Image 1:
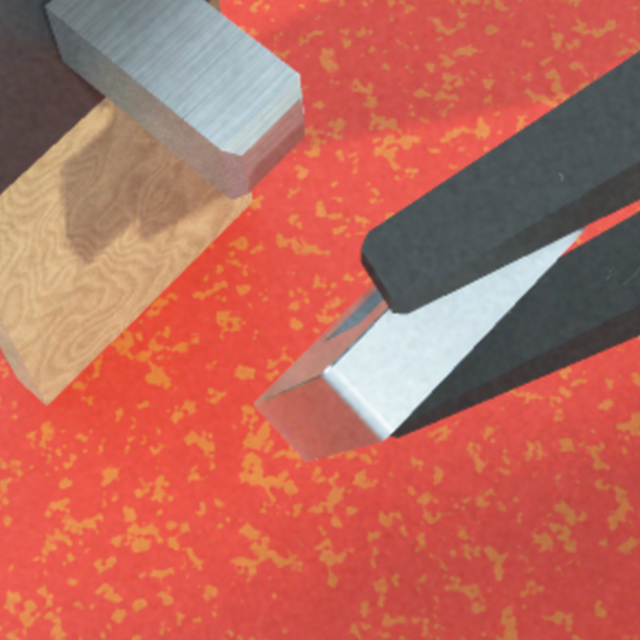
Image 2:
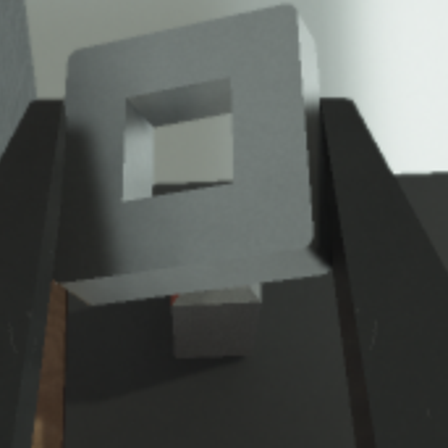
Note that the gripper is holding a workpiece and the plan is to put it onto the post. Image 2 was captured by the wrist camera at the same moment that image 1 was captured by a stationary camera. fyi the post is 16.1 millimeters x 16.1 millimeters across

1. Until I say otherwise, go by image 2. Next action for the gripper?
Swing the workpiece's back end 21° to the right, pivoting on its leading end. Turn it 2° anticlockwise, as seen from its back end. Move the workpiece 2 mm to the right and 6 mm toward the viewer. Then guide it straight on.

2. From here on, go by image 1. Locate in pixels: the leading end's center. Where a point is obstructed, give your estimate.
(384, 289)

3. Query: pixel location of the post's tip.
(274, 146)

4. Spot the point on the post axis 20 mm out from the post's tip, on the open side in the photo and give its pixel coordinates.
(378, 229)

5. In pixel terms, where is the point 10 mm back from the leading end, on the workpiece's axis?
(433, 342)

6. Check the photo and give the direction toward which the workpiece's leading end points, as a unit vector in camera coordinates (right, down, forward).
[-0.68, -0.73, 0.02]

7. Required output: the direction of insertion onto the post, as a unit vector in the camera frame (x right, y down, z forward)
[-0.74, -0.57, 0.35]

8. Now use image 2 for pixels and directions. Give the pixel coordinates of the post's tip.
(214, 256)

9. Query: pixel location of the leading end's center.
(203, 167)

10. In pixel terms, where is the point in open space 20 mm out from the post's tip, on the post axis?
(216, 214)

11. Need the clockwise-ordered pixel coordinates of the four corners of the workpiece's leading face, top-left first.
(97, 82), (315, 36), (335, 273), (83, 307)

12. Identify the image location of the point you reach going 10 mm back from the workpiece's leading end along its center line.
(180, 141)

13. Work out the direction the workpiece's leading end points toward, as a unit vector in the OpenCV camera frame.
[0.36, 0.52, 0.77]

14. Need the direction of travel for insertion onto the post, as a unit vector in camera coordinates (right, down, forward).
[0.00, 0.55, 0.84]

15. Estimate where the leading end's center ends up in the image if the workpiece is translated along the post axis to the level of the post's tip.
(202, 227)

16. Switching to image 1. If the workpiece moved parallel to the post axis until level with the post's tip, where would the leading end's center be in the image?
(248, 178)
